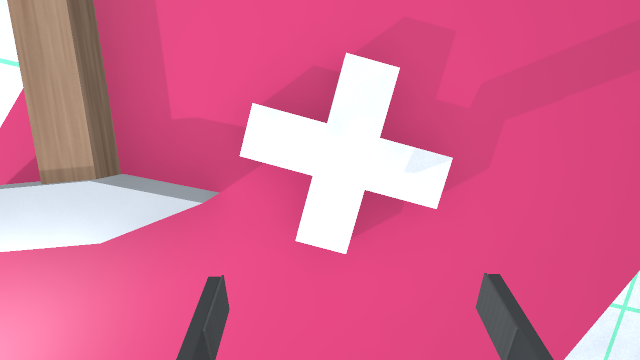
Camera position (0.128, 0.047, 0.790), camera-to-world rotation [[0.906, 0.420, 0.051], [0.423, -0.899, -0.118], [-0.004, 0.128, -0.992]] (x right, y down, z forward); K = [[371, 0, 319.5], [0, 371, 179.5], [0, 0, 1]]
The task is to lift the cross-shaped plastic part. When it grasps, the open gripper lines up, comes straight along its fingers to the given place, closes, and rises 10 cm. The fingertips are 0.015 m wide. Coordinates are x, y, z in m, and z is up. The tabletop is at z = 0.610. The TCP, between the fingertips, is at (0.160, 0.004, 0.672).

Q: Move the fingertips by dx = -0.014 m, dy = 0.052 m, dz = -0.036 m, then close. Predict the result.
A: The fingers miss it, and close on air.

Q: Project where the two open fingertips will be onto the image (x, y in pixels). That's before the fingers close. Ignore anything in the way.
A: (267, 132) and (472, 130)

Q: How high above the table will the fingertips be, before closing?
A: 0.027 m

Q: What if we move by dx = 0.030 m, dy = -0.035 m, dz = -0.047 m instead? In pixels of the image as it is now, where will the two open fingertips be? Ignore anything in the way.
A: (280, 338) and (457, 337)

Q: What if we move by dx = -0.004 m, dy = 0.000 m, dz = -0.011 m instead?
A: (224, 275) and (457, 273)

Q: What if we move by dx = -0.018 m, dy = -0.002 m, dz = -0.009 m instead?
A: (185, 267) and (421, 265)

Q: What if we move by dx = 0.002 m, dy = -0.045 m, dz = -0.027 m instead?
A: (206, 359) and (407, 357)

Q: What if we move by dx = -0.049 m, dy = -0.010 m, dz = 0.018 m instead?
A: (38, 279) and (336, 276)

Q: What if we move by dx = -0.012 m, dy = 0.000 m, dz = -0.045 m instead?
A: (227, 239) and (413, 237)
